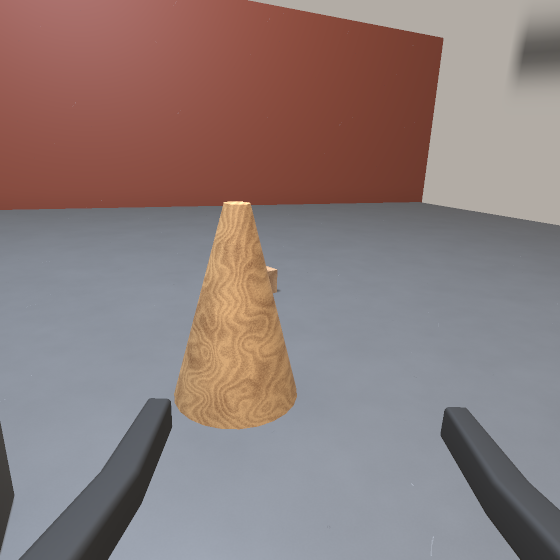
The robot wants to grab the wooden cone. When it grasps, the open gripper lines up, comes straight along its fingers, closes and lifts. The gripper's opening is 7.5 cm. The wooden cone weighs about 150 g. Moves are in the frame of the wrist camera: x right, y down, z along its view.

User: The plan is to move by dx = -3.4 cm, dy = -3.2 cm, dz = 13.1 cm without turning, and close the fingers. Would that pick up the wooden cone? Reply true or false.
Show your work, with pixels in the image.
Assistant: Open fingertips: (173, 288) and (299, 292)
Their height above the table: 7.1 cm
Way in: clear.
The fingers overlap it by 1.7 cm from their tips.
Width at the pads: 4.1 cm
Once gripped, the pads press on it about 20° from head-on.
Weight: about 150 g
Center of mass: (236, 339)
The pads can hold that.
Answer: true

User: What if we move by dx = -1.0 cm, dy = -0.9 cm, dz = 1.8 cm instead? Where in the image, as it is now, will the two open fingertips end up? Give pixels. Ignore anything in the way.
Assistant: (153, 366) and (387, 373)
